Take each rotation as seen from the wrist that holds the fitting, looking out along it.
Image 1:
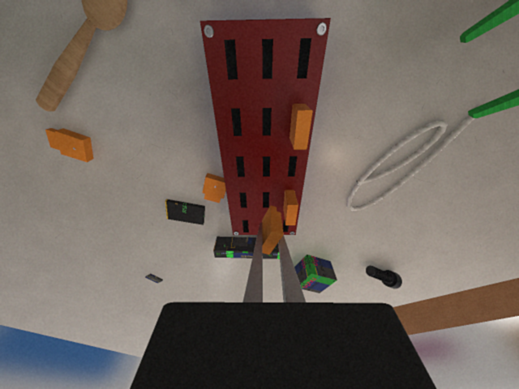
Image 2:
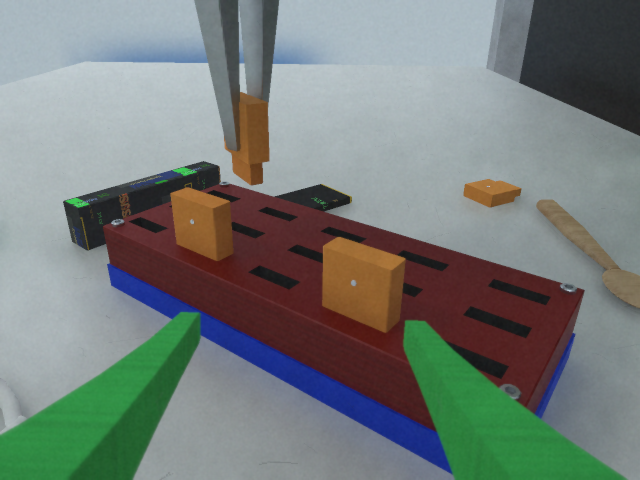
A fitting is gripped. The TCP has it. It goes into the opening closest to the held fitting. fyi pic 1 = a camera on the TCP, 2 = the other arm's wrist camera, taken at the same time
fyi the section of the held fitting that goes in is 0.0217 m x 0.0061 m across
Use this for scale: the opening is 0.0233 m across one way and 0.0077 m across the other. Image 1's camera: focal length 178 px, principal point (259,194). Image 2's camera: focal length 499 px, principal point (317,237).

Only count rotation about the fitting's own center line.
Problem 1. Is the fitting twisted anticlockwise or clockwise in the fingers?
Clockwise
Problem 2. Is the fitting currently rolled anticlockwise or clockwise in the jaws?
Clockwise
